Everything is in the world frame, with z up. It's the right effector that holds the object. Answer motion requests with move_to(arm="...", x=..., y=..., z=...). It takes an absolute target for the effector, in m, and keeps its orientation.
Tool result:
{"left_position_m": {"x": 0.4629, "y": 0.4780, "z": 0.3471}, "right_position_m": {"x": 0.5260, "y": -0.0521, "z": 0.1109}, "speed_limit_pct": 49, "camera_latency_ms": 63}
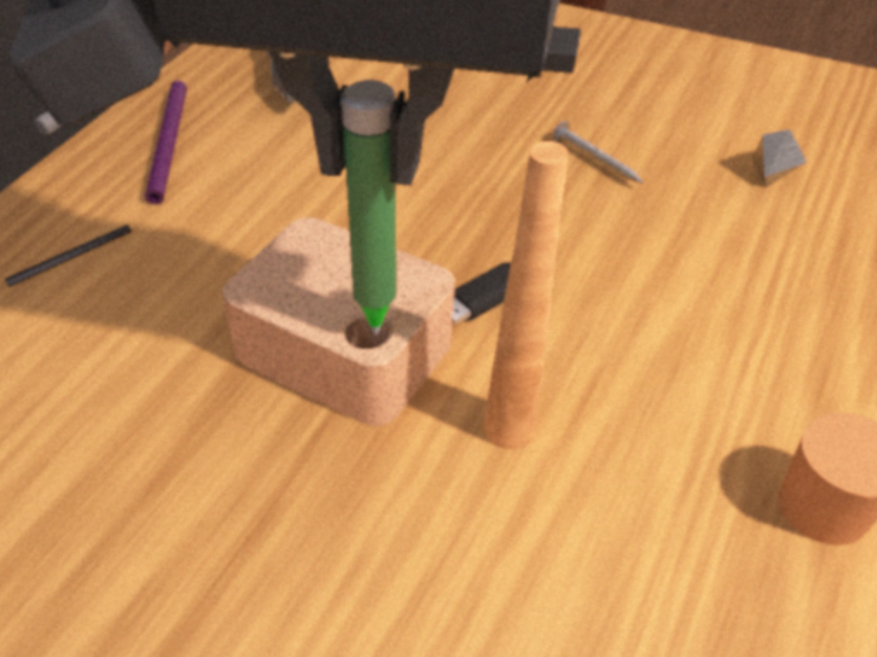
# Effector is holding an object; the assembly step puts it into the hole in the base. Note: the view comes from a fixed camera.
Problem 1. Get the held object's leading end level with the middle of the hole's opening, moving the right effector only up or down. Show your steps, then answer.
Now at {"x": 0.5260, "y": -0.0521, "z": 0.1109}
Move by {"x": 0.0000, "y": 0.0000, "z": -0.0001}
x: 0.5260 + 0.0000 = 0.5260
y: -0.0521 + 0.0000 = -0.0521
z: 0.1109 - 0.0001 = 0.1108
Final answer: move_to(arm="right", x=0.5260, y=-0.0521, z=0.1108)
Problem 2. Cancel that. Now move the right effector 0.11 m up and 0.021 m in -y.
move_to(arm="right", x=0.5260, y=-0.0731, z=0.2209)
